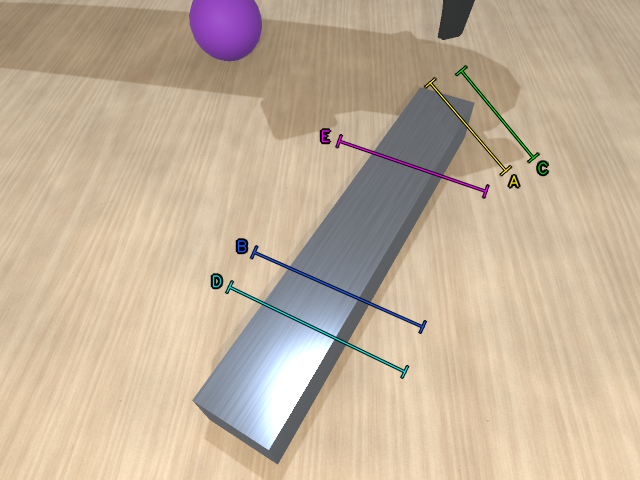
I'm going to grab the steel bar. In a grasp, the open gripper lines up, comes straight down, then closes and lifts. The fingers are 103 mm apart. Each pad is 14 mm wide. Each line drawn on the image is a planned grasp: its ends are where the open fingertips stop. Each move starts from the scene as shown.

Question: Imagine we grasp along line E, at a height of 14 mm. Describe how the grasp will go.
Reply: It swings in the fingers, since they grip too far from its center of mass.

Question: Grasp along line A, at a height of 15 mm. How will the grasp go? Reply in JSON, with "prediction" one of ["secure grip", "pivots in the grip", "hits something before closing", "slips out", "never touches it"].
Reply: {"prediction": "slips out"}
